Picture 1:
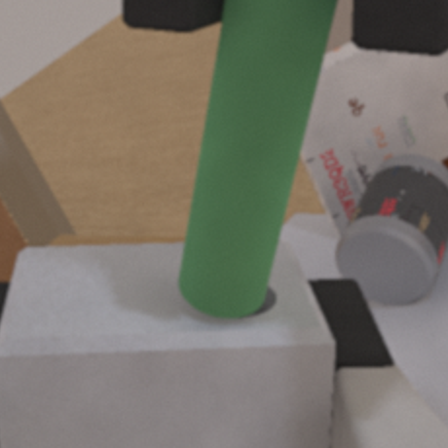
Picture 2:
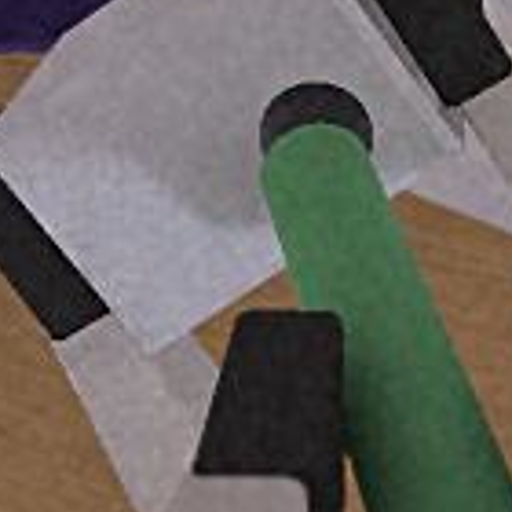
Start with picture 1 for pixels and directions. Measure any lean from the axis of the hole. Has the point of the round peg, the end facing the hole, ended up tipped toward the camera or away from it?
Away from it
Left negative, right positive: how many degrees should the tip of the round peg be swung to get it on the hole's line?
8°
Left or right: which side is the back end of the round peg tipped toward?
Right
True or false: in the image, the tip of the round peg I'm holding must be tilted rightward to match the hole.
True
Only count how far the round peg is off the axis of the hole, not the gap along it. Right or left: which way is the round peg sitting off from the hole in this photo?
left
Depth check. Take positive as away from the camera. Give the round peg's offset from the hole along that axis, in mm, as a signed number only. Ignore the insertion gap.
-2.0
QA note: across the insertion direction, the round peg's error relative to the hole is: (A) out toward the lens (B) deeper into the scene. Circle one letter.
A
